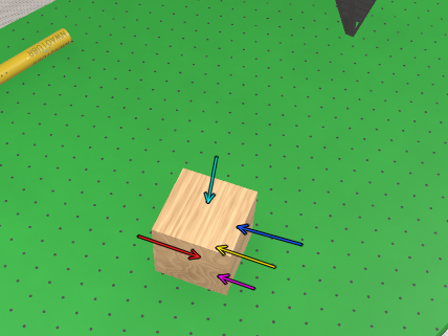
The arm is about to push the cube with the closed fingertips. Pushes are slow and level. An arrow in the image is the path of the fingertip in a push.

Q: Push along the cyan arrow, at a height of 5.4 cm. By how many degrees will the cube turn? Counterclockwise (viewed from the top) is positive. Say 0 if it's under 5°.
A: 0
